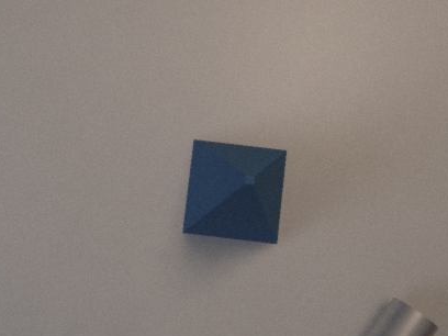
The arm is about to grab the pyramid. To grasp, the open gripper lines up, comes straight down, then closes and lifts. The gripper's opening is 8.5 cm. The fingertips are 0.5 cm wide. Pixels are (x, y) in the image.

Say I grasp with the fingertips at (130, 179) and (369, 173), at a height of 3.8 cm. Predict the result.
It's held firmly, and lifts cleanly.
